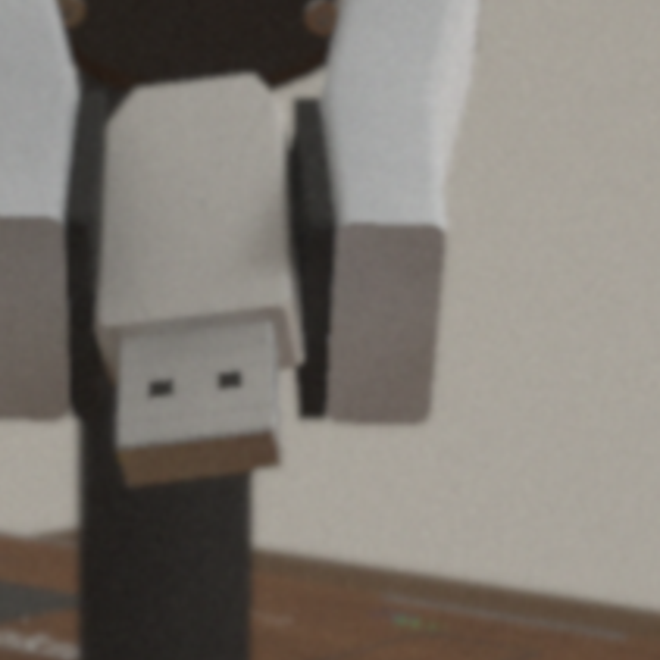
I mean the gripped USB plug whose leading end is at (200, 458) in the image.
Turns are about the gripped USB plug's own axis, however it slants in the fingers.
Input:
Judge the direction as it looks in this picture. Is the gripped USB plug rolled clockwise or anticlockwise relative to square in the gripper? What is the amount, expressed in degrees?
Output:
Anticlockwise, 10.8°
